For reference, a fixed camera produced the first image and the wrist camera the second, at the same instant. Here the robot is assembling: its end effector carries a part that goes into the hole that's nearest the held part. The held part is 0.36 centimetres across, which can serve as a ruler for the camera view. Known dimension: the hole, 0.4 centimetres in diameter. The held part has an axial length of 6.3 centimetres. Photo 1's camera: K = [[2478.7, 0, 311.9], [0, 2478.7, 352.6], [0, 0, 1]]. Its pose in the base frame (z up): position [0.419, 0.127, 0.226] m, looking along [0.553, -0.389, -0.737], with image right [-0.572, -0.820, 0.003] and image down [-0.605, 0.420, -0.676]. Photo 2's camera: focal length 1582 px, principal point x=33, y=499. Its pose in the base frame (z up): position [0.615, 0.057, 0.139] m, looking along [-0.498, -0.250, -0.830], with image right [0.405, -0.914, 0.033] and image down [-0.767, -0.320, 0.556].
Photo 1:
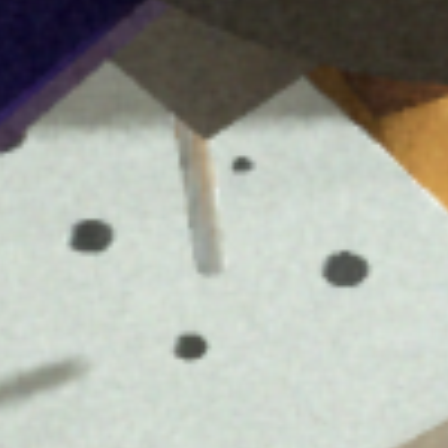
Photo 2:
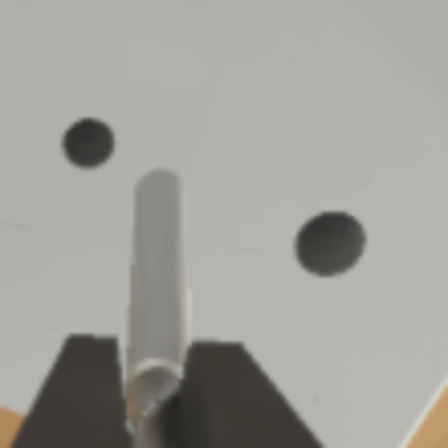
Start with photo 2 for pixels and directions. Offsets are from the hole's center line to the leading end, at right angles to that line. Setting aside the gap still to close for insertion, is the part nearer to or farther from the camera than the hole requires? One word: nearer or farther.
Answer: farther

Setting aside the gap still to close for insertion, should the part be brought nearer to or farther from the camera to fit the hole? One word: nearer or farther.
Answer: nearer

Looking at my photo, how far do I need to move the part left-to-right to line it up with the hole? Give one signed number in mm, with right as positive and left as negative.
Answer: -4 mm

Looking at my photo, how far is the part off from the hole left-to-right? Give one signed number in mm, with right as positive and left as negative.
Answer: +4 mm

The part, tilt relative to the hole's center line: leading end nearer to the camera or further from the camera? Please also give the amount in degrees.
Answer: 1.7° further

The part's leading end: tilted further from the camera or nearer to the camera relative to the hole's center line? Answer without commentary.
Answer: further

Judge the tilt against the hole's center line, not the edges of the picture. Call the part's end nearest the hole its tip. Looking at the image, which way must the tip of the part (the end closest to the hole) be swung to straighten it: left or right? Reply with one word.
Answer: left

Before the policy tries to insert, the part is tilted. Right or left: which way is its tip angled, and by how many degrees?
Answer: Right, 5.8 degrees
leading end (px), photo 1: x=211, y=265
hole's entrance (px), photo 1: x=189, y=346
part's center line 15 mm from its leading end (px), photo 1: x=198, y=173
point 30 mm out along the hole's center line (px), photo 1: x=179, y=145
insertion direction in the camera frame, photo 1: [0.00, 0.68, 0.74]
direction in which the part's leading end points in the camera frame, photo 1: [0.06, 0.61, 0.79]
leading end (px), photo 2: x=160, y=191
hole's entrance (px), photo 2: x=88, y=143
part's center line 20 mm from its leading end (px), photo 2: x=158, y=321
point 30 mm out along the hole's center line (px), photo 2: x=119, y=330
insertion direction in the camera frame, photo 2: [-0.03, -0.56, 0.83]
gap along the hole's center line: 9 mm
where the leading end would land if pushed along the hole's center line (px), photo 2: x=149, y=145
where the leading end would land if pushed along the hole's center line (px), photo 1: x=213, y=321

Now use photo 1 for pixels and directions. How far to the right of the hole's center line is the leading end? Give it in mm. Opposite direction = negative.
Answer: 3

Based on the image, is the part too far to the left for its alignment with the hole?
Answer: No
